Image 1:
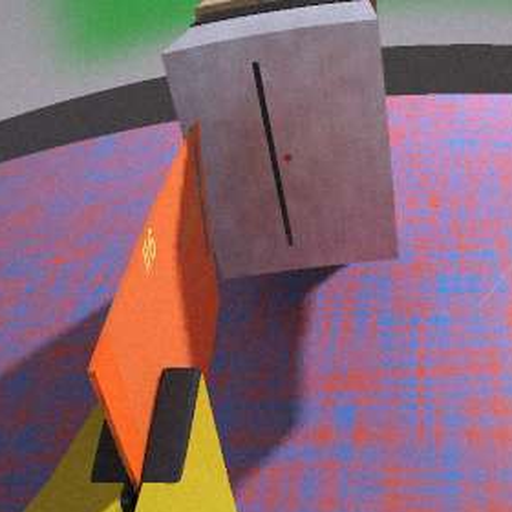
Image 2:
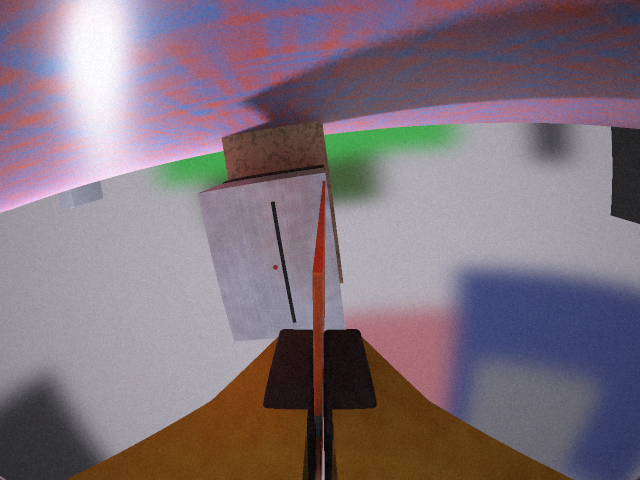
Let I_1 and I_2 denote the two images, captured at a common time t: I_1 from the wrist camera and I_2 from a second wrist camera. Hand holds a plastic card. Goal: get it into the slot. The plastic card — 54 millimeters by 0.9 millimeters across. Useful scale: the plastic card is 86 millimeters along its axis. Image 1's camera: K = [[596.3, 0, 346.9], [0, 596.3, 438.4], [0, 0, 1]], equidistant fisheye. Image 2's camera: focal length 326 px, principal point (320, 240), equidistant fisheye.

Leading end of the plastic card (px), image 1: (207, 218)
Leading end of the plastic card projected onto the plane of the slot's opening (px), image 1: (215, 194)
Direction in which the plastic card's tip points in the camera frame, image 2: [0.02, -0.27, 0.96]
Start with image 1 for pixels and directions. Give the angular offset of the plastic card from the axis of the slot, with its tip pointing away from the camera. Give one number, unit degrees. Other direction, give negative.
1
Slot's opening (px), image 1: (273, 159)
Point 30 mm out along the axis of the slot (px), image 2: (275, 297)
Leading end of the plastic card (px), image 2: (323, 254)
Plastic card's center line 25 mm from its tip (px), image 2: (323, 281)
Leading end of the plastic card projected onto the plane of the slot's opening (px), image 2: (323, 243)
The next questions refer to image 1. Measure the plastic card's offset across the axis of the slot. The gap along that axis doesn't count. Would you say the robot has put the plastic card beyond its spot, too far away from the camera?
Yes
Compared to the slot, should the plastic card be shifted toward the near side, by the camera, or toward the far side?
Toward the near side, 14 mm.
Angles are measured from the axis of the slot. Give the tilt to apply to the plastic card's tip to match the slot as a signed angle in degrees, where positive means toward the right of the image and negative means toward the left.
+2°
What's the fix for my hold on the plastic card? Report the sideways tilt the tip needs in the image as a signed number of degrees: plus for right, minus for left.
2°
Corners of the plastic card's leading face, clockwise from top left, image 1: (194, 124), (198, 124), (219, 298), (216, 298)
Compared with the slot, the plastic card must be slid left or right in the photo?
Right
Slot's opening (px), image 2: (283, 266)
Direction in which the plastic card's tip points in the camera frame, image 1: [-0.06, -0.76, 0.65]
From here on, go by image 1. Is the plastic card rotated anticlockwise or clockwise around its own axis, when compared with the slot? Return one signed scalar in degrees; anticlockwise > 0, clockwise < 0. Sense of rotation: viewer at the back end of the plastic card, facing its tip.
-8
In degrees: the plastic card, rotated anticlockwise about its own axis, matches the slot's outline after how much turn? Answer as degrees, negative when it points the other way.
8
